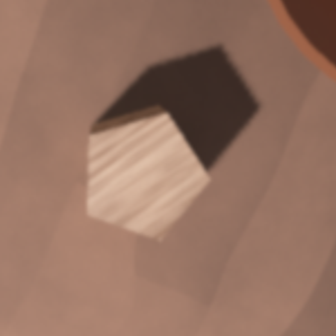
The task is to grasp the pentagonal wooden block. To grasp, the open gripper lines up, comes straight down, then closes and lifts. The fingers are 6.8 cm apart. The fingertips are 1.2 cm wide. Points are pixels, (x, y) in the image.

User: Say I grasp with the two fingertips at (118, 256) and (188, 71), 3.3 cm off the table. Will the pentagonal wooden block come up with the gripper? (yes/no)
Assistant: yes
